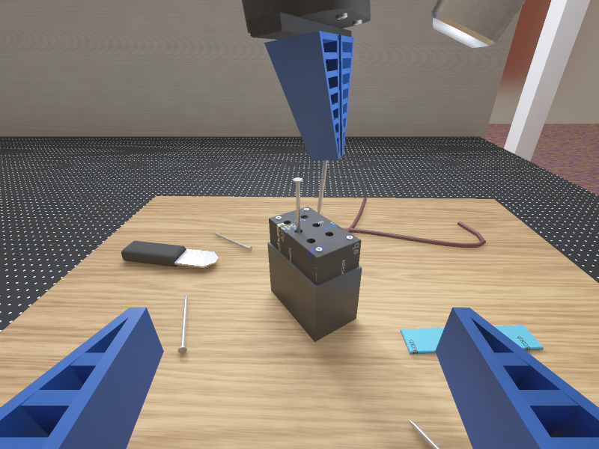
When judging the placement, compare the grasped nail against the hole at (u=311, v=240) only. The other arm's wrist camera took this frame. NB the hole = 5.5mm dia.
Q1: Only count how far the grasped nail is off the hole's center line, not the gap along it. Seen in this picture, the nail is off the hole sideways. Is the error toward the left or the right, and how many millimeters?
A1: Toward the right, 4.6 mm
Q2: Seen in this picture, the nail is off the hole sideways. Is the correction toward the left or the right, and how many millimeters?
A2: Toward the left, 4.6 mm
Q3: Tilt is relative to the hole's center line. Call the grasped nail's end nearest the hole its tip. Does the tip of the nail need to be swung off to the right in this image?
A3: Yes.
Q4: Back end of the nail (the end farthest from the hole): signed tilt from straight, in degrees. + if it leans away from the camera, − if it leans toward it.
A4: 7°
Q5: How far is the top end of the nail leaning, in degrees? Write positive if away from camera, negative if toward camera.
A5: +7°
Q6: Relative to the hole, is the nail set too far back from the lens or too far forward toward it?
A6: Too far back from the lens, 7.8 mm.
